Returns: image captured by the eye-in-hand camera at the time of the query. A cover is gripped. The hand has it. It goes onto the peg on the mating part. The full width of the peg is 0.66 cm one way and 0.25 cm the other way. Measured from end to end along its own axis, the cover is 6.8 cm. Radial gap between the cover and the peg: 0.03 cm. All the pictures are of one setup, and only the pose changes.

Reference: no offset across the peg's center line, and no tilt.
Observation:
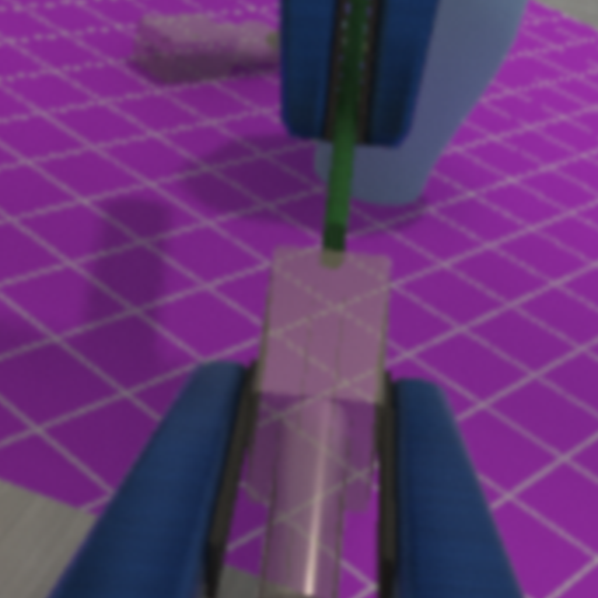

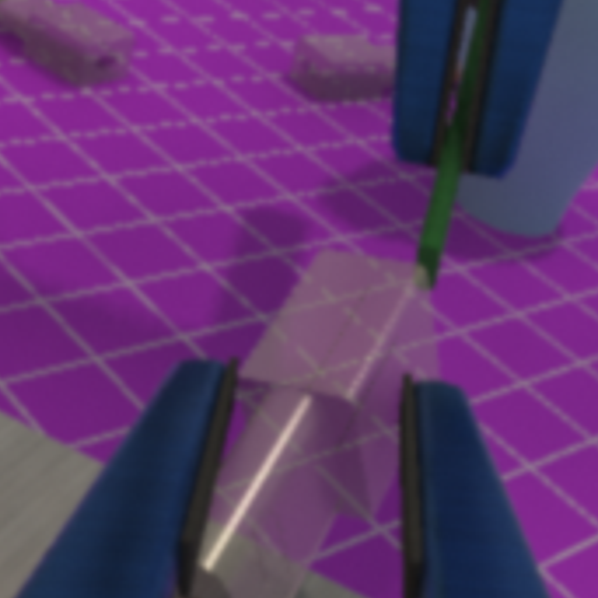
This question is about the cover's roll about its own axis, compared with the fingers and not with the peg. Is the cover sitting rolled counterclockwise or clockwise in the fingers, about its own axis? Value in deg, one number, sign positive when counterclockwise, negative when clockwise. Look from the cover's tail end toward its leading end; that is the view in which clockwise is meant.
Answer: 13
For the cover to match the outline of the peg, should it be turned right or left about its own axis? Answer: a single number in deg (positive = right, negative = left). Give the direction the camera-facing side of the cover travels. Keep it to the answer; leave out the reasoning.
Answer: 11
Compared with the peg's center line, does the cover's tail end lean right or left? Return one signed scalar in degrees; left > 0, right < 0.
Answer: 11

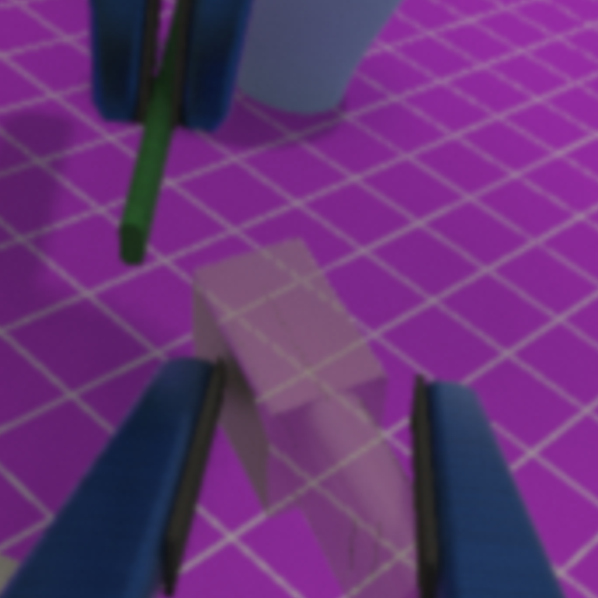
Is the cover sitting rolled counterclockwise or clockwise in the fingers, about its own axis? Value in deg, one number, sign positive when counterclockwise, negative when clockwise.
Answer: 1
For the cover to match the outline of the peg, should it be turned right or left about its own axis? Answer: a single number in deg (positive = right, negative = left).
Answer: 0
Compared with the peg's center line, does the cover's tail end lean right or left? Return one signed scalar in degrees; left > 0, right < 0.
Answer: -29
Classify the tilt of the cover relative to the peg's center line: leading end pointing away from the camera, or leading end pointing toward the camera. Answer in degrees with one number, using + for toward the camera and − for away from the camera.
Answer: -10

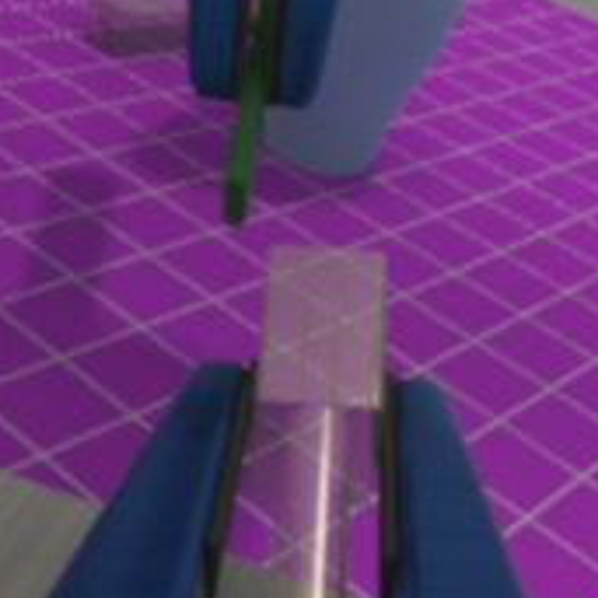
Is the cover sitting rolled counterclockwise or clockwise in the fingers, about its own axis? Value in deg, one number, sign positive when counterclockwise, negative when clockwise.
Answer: 0
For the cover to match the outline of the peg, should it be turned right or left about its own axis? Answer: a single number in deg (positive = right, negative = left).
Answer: 0
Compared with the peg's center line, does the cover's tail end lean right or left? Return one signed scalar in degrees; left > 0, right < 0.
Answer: -2
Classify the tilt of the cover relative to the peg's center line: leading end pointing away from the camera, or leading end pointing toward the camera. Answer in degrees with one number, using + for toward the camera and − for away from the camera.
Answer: 3

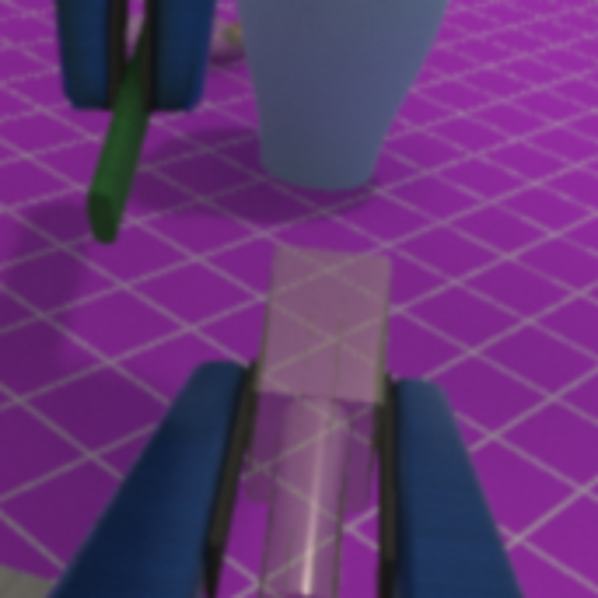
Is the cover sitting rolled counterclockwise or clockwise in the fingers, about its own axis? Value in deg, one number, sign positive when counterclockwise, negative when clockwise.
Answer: -1
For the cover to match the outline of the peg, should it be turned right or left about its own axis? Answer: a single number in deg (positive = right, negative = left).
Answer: -7
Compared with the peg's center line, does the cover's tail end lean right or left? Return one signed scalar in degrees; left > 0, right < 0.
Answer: 0
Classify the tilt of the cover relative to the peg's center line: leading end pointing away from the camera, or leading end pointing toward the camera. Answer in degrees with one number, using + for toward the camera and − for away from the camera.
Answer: 0

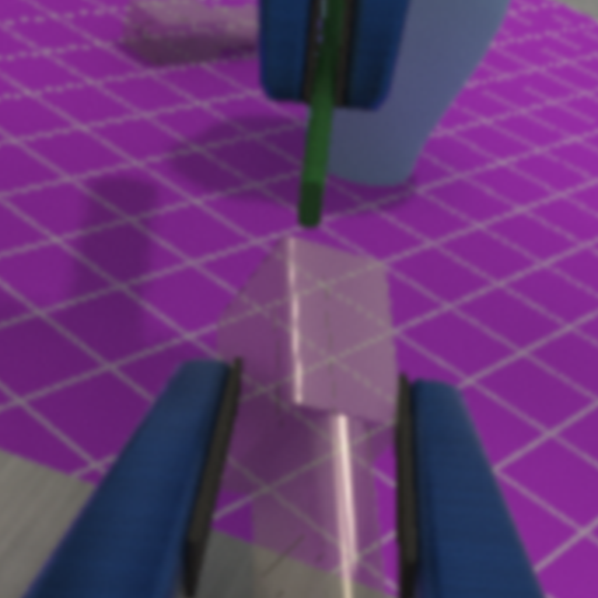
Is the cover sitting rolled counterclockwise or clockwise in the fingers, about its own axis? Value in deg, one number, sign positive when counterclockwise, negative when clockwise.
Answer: -25
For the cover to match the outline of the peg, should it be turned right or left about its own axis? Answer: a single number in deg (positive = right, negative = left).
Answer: -24
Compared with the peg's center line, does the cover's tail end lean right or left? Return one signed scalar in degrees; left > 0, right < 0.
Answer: -8
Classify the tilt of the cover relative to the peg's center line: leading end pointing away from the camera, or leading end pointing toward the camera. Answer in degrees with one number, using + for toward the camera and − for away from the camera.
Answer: 8

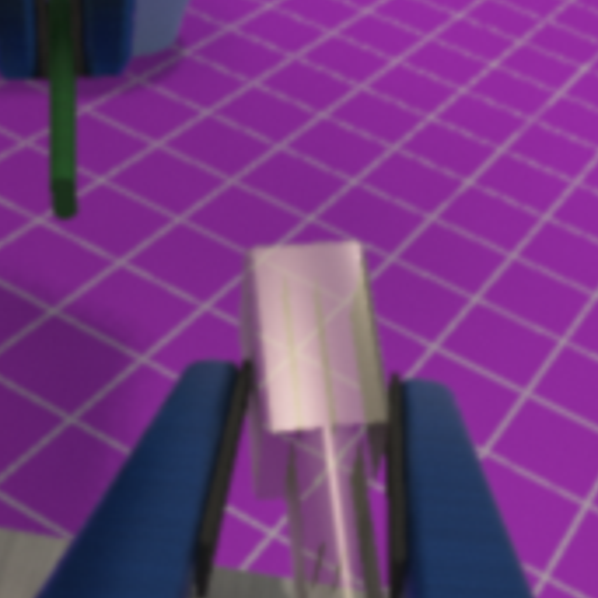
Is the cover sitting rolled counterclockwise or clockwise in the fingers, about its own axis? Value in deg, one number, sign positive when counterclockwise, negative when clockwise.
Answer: -2
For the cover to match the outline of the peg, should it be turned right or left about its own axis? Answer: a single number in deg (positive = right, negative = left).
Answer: 0
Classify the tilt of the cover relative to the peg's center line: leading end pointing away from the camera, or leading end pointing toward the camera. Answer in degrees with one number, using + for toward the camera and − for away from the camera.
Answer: 6

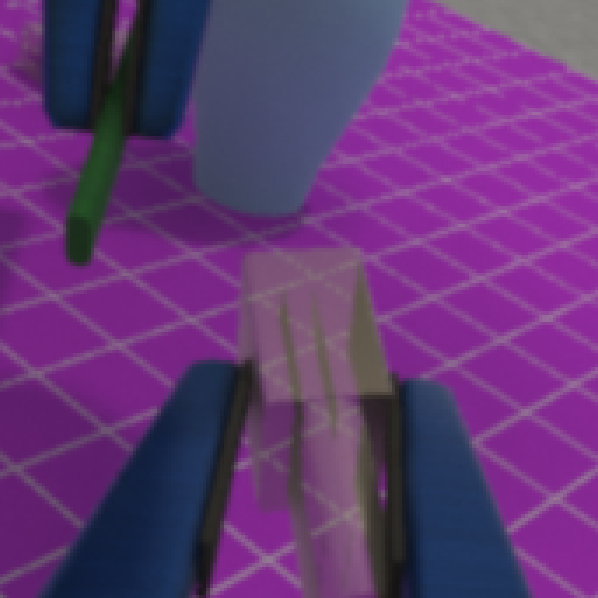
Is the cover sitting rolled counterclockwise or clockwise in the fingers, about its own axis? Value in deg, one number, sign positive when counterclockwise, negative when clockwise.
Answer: 0
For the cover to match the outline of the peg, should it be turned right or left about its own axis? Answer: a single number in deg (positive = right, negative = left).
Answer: 0
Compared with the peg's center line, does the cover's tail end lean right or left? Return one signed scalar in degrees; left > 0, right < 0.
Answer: -13
